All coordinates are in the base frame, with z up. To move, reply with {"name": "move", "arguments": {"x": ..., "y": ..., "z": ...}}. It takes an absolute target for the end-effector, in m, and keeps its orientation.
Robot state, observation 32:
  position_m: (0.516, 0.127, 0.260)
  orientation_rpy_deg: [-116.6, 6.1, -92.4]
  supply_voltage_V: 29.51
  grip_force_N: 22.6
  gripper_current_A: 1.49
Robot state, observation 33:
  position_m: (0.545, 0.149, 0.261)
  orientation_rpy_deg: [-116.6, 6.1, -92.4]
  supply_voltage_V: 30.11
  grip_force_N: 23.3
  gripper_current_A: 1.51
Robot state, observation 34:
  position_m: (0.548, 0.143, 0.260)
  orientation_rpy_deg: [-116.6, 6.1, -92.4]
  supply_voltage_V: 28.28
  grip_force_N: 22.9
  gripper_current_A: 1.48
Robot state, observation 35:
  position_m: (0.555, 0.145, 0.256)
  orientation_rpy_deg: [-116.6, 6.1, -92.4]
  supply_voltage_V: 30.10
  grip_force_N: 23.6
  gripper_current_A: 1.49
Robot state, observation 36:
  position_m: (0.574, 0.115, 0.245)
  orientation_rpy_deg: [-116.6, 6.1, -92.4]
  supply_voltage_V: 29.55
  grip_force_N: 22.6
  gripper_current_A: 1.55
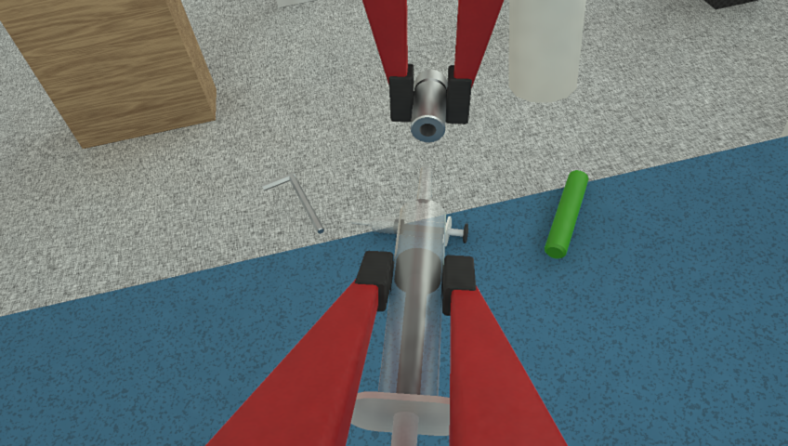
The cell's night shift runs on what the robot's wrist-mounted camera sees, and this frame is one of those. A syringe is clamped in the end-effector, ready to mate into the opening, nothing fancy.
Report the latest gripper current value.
1.55 A

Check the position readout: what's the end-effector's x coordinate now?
0.574 m

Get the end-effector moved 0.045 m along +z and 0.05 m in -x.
{"name": "move", "arguments": {"x": 0.524, "y": 0.115, "z": 0.290}}

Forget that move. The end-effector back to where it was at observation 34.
{"name": "move", "arguments": {"x": 0.548, "y": 0.143, "z": 0.260}}
